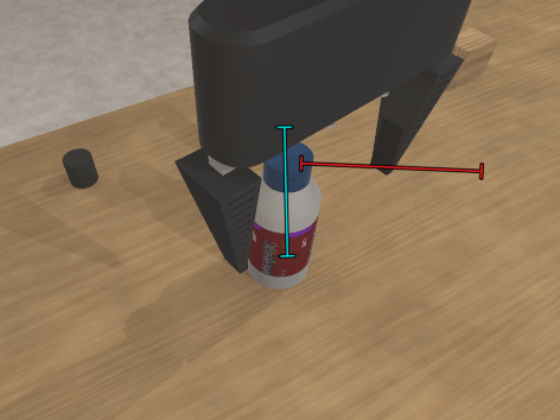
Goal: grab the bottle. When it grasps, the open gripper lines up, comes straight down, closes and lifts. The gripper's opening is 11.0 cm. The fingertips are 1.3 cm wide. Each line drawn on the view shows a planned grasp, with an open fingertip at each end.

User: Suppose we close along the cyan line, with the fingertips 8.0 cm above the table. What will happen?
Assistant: It's held firmly, and lifts cleanly.
